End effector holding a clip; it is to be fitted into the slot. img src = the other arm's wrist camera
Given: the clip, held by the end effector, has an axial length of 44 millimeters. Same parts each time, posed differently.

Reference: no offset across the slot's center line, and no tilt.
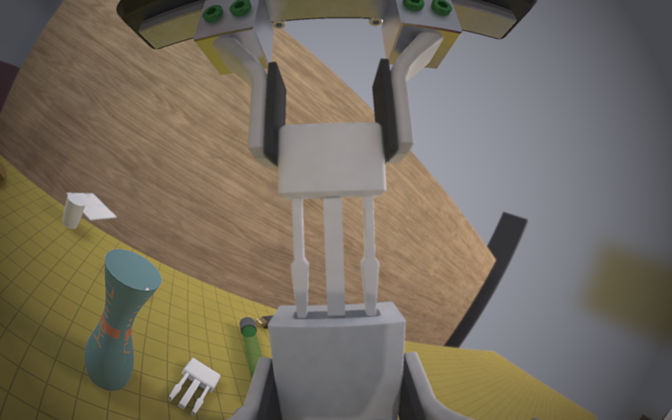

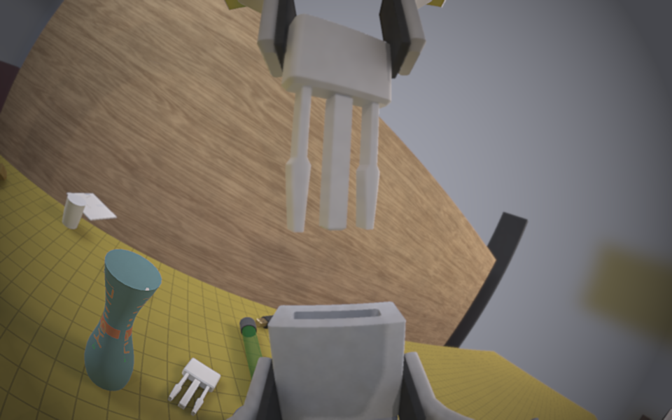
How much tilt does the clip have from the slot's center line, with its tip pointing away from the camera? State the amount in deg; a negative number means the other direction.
+7
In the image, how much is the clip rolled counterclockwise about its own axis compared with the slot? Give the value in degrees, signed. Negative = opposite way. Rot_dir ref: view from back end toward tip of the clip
+28
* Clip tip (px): (332, 228)
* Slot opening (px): (336, 314)

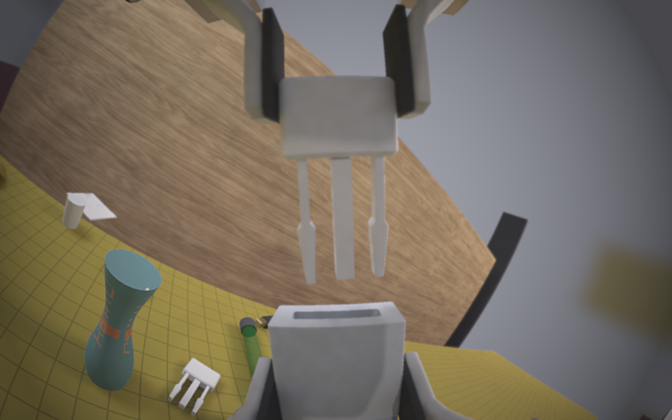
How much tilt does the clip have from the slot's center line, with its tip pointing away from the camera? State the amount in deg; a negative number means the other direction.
+15
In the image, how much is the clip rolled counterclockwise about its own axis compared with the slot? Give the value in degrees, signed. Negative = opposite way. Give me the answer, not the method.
+5
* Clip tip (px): (344, 276)
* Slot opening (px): (336, 314)

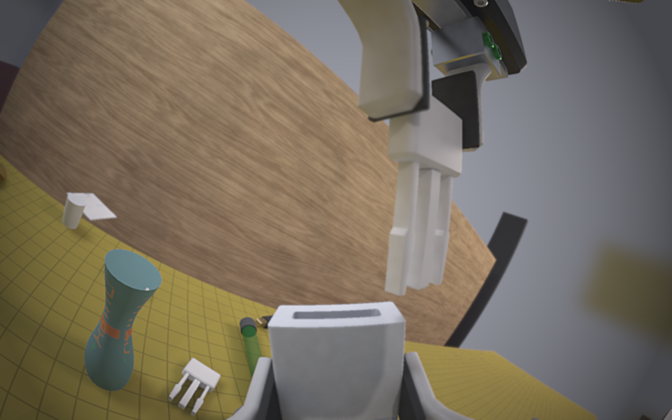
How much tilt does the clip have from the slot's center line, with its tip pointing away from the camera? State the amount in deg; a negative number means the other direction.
+1
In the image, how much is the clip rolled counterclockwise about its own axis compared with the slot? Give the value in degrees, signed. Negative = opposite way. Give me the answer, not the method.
+37
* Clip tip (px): (415, 287)
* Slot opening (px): (336, 314)

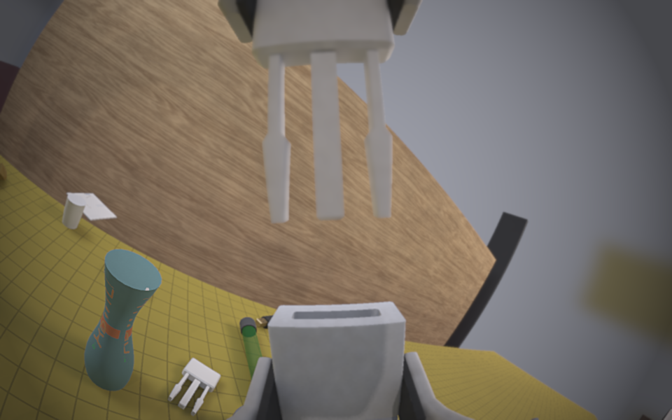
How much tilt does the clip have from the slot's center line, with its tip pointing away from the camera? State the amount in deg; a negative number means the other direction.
+5
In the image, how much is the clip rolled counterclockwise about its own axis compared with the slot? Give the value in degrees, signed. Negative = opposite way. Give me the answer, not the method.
0
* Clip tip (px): (330, 218)
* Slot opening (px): (336, 314)

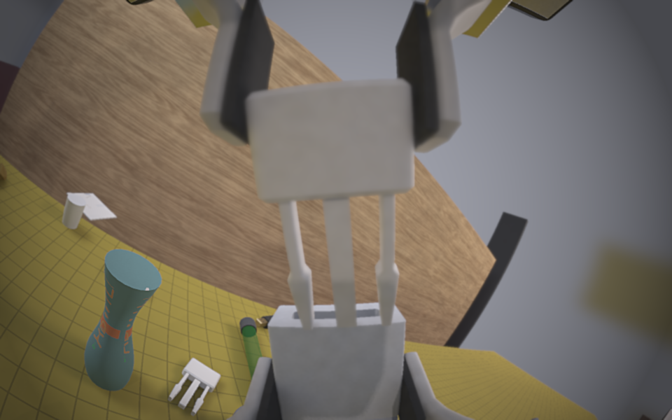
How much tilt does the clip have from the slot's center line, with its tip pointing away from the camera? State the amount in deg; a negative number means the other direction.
+22
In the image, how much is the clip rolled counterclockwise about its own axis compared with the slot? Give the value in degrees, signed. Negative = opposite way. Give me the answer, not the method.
-3
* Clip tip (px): (347, 321)
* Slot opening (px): (336, 314)

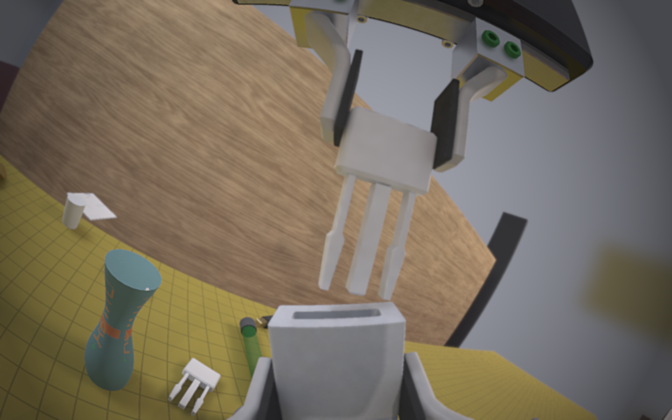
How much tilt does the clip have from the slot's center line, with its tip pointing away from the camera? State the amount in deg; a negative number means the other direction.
-1
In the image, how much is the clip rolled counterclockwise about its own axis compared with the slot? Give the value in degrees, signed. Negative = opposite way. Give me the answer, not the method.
+10
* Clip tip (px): (354, 292)
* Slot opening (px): (336, 314)
